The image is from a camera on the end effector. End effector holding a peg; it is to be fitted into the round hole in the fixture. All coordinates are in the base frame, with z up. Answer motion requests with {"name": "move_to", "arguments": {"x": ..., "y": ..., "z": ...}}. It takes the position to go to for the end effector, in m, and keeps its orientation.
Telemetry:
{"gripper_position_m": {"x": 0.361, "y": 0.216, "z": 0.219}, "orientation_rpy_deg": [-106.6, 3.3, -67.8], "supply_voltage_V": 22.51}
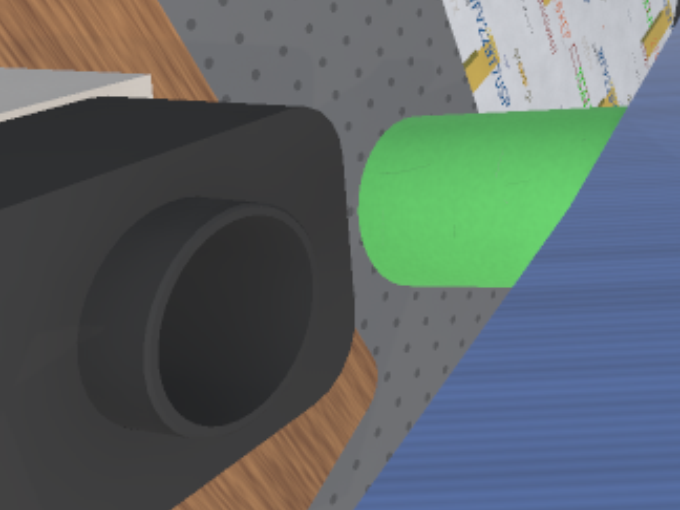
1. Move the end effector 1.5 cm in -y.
{"name": "move_to", "arguments": {"x": 0.361, "y": 0.201, "z": 0.219}}
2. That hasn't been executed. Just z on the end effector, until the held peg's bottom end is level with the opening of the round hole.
{"name": "move_to", "arguments": {"x": 0.361, "y": 0.216, "z": 0.215}}
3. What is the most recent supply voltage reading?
22.51 V
